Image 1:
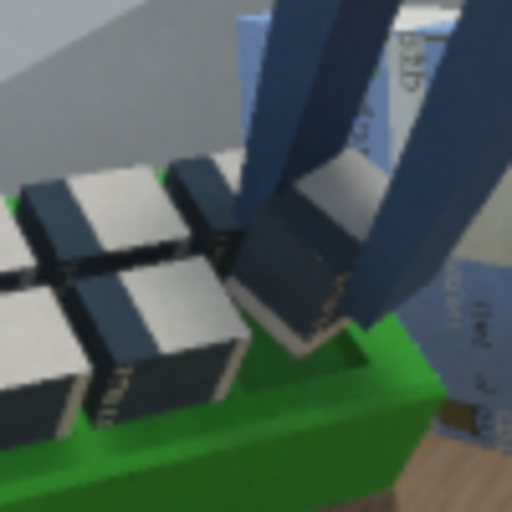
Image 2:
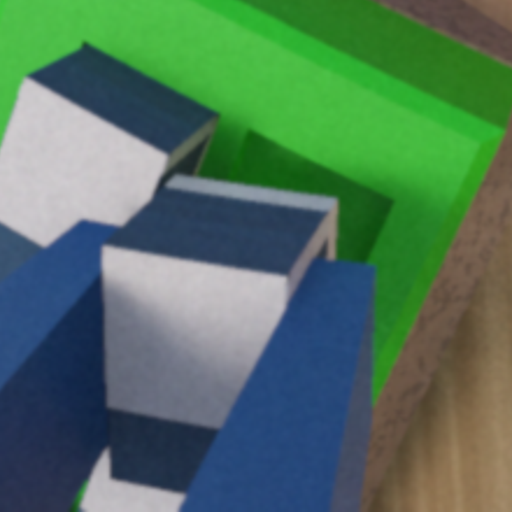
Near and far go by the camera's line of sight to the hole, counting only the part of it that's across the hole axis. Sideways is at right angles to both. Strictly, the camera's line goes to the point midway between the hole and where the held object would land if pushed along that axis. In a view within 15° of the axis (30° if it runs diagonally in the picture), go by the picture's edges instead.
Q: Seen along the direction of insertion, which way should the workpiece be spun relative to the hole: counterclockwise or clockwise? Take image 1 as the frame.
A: It should be spun clockwise.
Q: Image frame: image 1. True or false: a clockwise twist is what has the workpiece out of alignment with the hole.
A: False
